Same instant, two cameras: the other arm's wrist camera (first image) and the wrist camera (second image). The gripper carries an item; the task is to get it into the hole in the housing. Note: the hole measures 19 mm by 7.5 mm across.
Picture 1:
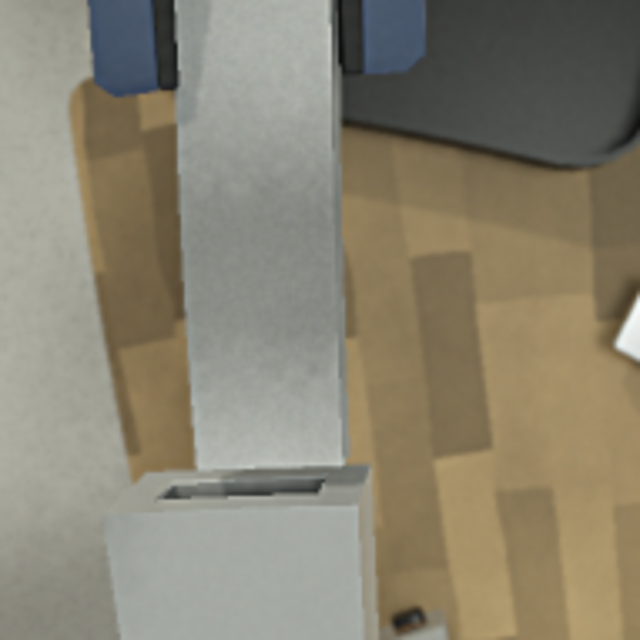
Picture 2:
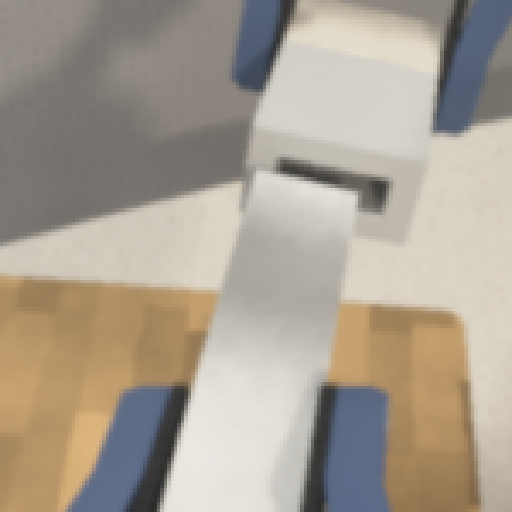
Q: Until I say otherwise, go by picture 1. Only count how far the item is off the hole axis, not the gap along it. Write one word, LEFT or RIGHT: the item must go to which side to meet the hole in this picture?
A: LEFT
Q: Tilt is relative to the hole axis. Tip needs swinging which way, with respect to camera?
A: Away from the camera.
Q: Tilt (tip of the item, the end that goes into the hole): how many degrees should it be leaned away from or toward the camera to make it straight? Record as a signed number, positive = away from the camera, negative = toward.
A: 2.0°
